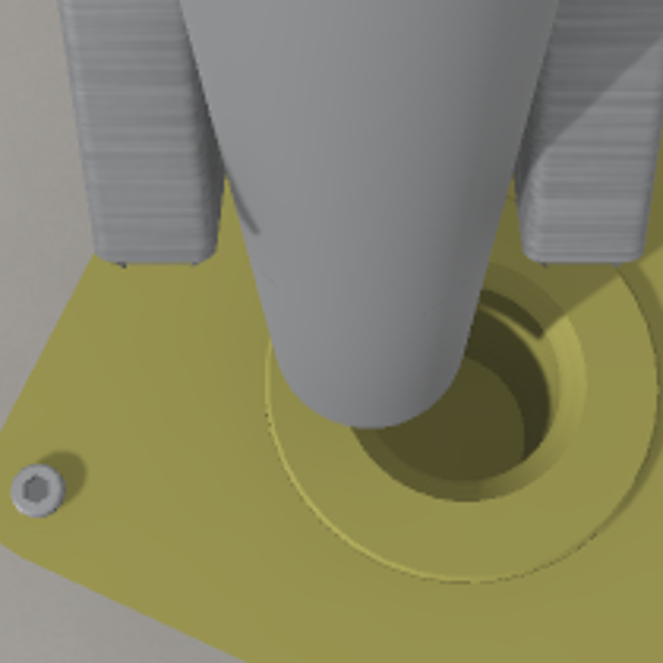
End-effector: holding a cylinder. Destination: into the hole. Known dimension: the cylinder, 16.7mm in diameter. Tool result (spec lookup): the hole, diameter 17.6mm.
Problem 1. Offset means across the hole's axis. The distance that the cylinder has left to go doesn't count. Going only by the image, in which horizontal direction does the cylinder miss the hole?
Leftward

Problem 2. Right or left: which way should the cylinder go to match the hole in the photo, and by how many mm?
Right, 8.3 mm

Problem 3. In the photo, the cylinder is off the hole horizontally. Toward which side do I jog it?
The right side

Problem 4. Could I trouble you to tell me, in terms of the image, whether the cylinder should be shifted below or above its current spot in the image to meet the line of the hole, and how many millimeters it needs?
Below, 3.4 mm

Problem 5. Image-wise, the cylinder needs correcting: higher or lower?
Lower
